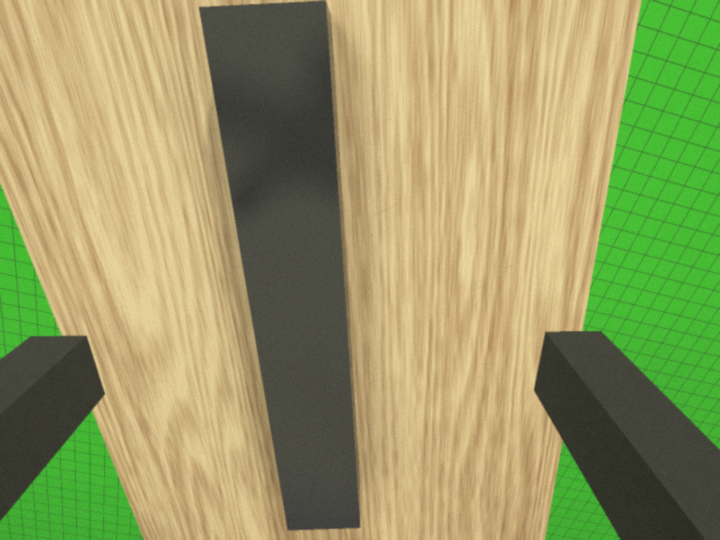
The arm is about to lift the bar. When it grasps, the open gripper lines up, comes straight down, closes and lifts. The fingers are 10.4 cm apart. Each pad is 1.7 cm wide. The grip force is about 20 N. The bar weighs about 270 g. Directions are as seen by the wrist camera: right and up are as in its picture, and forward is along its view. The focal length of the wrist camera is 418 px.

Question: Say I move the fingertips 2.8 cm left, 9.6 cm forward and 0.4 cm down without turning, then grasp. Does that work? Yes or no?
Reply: Yes
